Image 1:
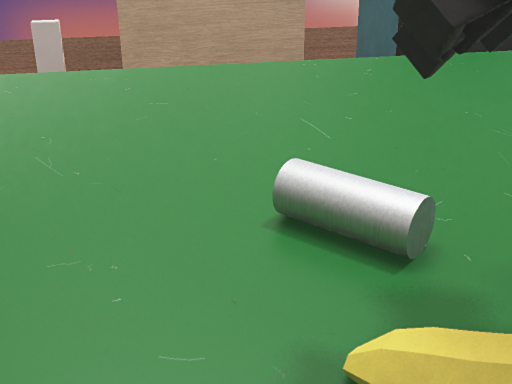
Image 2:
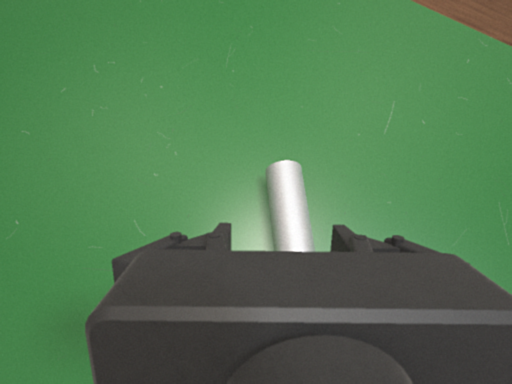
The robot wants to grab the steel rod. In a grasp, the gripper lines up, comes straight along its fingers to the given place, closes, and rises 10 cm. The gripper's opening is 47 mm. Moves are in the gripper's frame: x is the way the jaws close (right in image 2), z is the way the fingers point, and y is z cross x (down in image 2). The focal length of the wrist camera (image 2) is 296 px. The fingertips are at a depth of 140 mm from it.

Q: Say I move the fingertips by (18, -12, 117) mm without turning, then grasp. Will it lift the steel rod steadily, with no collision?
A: No

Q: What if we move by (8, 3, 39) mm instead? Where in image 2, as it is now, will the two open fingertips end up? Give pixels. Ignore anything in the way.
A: (249, 218) and (327, 219)

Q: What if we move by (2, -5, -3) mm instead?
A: (235, 235) and (337, 236)

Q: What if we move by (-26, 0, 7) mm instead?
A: (180, 235) and (275, 236)

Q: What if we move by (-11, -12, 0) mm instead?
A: (206, 218) and (308, 219)
